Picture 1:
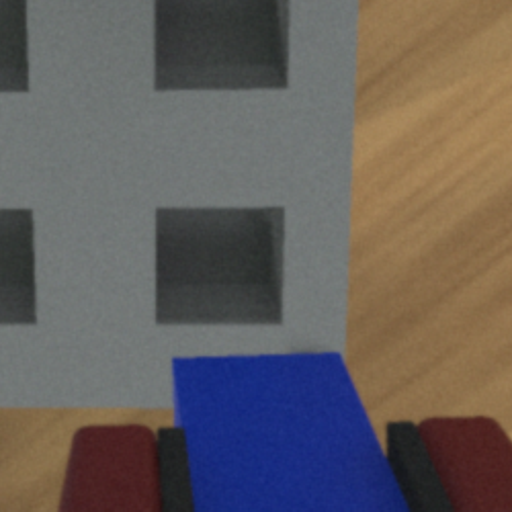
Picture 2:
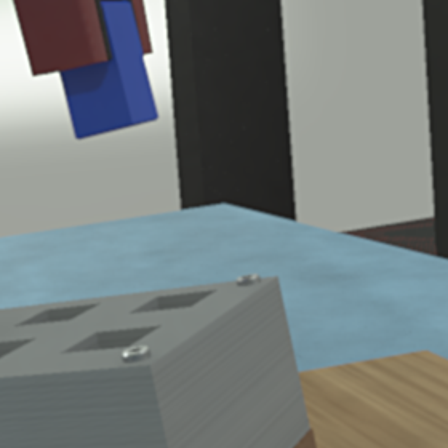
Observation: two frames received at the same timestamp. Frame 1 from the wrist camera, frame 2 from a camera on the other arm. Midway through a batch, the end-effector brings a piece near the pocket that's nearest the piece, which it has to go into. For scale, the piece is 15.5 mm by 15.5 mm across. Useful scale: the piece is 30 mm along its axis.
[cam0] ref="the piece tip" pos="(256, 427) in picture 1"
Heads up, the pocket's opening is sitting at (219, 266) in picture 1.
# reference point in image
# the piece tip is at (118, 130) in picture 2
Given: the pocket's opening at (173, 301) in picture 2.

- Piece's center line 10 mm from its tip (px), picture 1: (272, 489)
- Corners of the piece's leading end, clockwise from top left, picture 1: (178, 360), (331, 355), (332, 492), (183, 496)
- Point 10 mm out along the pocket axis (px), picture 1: (227, 303)
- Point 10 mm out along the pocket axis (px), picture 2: (164, 261)
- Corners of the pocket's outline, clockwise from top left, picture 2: (127, 313), (156, 296), (218, 289), (190, 307)
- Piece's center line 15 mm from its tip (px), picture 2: (102, 69)
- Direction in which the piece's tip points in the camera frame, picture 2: [0.25, 0.97, 0.01]
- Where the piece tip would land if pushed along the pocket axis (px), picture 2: (155, 304)
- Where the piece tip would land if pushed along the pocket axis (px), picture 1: (213, 236)
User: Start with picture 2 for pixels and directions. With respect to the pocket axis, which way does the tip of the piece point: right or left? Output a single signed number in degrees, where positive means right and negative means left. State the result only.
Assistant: 2.0
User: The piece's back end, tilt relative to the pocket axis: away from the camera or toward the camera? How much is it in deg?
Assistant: Away, 1.6°
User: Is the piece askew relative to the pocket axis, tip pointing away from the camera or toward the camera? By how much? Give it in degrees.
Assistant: Toward, 1.6°
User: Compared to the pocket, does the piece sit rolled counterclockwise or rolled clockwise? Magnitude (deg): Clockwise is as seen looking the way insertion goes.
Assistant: Counterclockwise, 1.8°
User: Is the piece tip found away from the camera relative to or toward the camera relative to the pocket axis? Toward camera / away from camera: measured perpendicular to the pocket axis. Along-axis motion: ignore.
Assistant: Away
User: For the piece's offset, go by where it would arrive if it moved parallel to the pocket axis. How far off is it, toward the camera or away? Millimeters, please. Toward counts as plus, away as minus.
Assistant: -1.2 mm
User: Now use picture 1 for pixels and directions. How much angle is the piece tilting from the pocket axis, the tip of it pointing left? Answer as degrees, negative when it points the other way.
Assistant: 1.0
